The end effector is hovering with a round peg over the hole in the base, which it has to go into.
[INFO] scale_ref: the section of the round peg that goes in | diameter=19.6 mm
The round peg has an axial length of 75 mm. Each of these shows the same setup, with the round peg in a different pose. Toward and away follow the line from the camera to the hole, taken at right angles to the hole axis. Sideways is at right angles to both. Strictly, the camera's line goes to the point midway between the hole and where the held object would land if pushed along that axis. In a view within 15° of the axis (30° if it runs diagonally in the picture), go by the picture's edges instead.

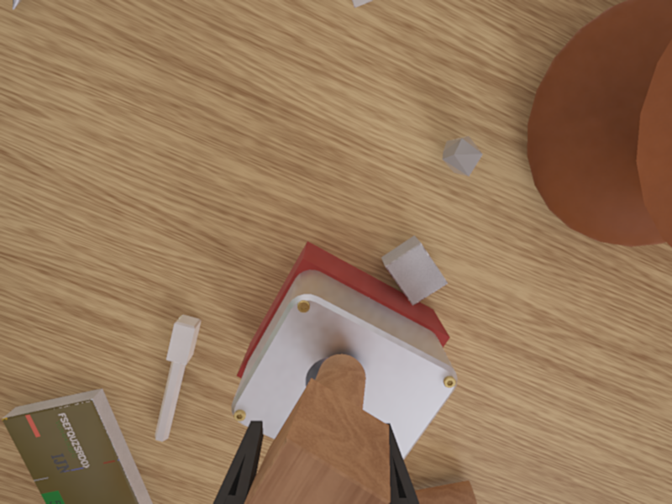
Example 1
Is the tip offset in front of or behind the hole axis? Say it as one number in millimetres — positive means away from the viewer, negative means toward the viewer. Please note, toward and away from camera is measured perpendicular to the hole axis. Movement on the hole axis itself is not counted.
-5
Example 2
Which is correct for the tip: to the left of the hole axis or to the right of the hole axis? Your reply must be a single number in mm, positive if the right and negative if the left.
4
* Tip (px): [342, 377]
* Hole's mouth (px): [333, 382]
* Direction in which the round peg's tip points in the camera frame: [0.12, -0.11, 0.99]

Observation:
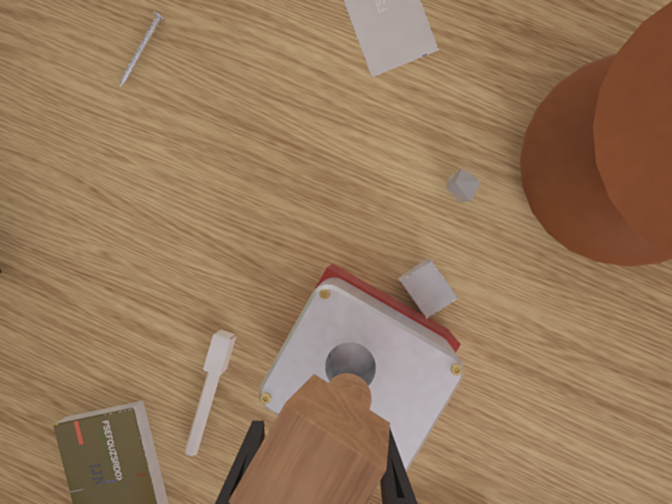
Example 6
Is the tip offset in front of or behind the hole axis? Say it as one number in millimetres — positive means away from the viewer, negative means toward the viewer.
4
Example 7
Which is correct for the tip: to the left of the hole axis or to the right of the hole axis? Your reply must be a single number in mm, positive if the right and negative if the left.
1
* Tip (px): [347, 397]
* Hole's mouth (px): [350, 367]
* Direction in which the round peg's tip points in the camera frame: [0.16, 0.08, 0.98]

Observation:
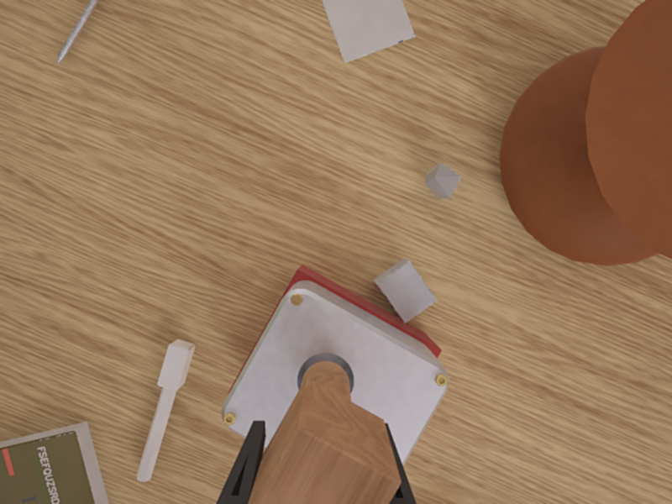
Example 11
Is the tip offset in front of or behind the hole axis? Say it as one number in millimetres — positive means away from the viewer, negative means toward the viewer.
0
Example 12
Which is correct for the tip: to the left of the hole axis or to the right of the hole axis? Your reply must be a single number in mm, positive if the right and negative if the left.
0
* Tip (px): [325, 384]
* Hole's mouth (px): [325, 381]
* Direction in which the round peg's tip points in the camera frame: [-0.01, -0.04, 1.00]

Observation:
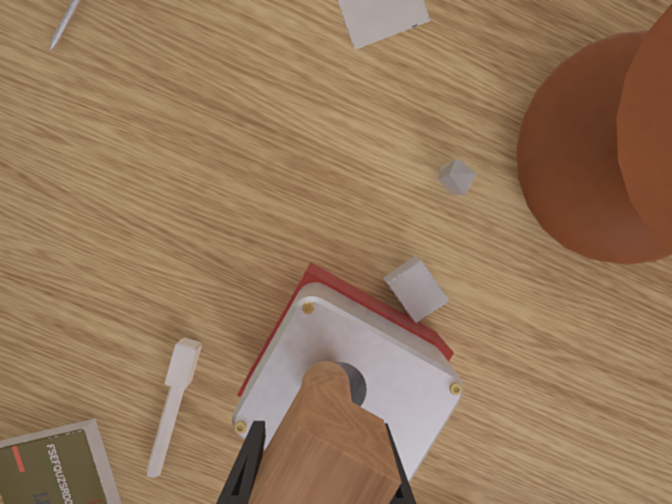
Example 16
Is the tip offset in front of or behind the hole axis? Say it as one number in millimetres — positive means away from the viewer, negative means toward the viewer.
-2
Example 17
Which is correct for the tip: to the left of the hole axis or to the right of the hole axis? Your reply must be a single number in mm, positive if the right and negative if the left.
-5
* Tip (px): [325, 384]
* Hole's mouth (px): [337, 389]
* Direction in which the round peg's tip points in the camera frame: [-0.01, -0.04, 1.00]

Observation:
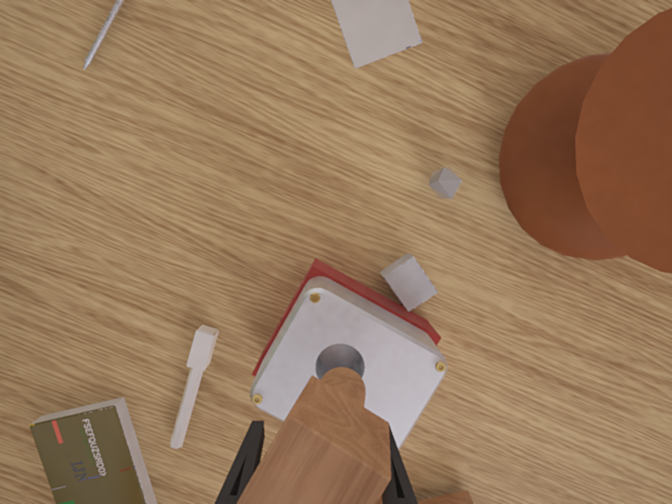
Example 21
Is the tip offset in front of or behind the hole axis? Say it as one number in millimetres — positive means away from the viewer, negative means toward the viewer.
-3
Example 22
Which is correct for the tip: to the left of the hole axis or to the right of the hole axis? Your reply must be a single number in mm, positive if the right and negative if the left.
0
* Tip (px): [341, 391]
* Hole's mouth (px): [340, 367]
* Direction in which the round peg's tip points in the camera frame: [0.11, 0.02, 0.99]

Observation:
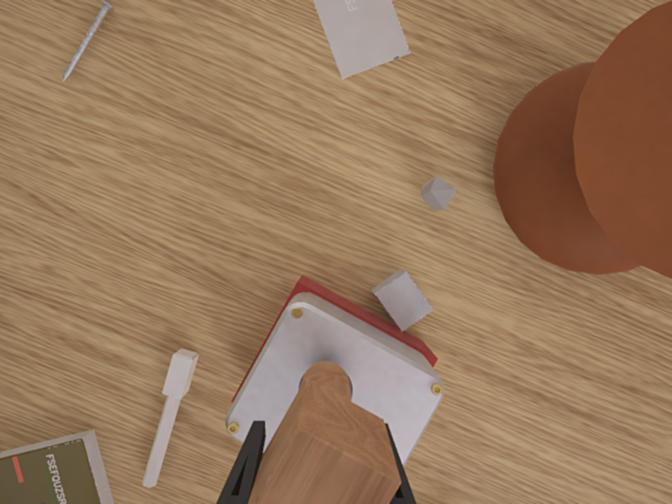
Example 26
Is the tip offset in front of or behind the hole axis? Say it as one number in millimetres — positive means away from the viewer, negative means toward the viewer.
-7
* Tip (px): [325, 384]
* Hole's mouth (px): [325, 391]
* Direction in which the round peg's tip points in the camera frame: [-0.01, -0.04, 1.00]

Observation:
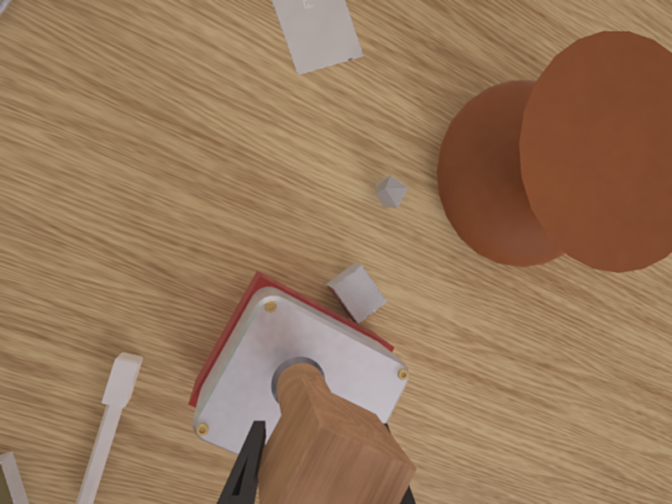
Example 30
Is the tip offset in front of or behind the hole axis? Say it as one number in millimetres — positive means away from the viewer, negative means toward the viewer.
-3
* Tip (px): [300, 387]
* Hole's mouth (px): [298, 383]
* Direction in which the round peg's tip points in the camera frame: [-0.21, -0.02, 0.98]

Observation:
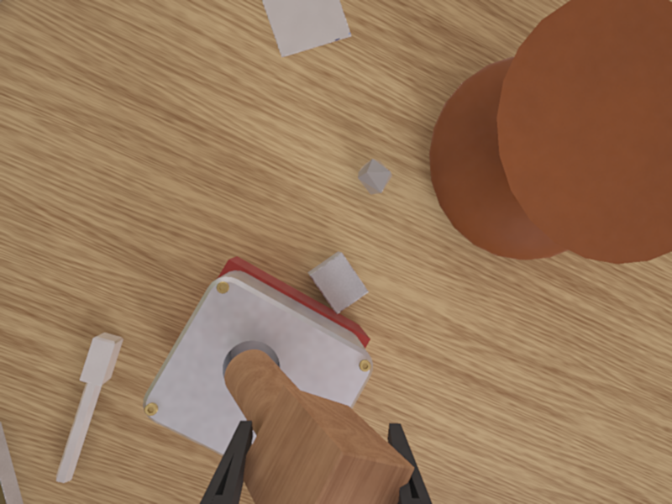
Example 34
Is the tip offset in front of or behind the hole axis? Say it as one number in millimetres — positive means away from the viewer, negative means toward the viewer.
-2
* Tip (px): [249, 373]
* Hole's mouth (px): [251, 368]
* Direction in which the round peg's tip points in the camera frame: [-0.52, -0.20, 0.83]
